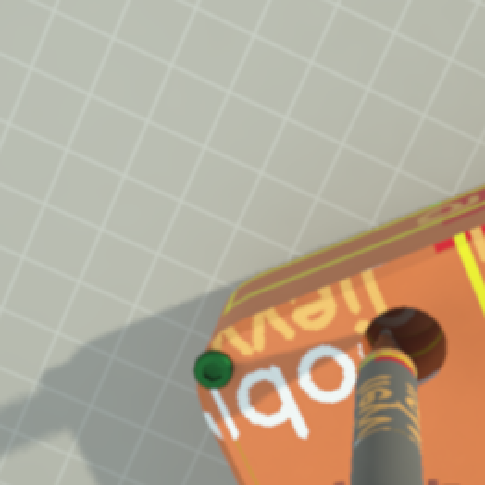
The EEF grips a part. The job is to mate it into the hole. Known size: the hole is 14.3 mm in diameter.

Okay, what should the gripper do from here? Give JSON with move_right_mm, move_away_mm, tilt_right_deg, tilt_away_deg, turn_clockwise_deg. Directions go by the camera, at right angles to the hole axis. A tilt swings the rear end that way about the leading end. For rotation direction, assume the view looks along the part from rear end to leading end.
{"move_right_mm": 3.1, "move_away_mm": 3.4, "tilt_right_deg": -1, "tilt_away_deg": 0, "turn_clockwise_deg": 0}
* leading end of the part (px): [385, 330]
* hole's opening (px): [404, 347]
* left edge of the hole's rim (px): [360, 346]
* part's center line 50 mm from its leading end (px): [386, 460]
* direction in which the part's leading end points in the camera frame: [-0.03, -0.26, 0.96]
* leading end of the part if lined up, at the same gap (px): [404, 350]
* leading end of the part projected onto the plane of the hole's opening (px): [386, 328]
